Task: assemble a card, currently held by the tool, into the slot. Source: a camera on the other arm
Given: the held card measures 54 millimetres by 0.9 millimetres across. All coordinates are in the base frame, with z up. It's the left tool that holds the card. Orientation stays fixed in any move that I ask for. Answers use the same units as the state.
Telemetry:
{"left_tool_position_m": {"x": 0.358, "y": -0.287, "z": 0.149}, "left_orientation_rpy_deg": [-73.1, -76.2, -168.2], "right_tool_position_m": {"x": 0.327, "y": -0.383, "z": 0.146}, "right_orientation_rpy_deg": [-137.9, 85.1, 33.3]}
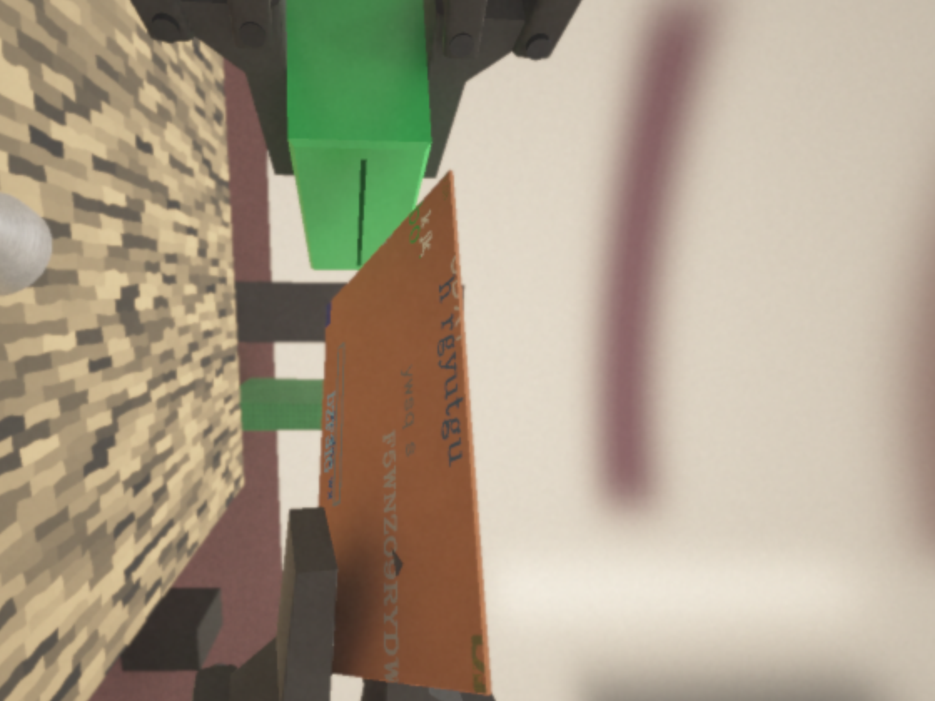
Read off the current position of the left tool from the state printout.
{"x": 0.358, "y": -0.287, "z": 0.149}

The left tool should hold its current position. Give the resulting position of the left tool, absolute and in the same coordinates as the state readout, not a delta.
{"x": 0.358, "y": -0.287, "z": 0.149}
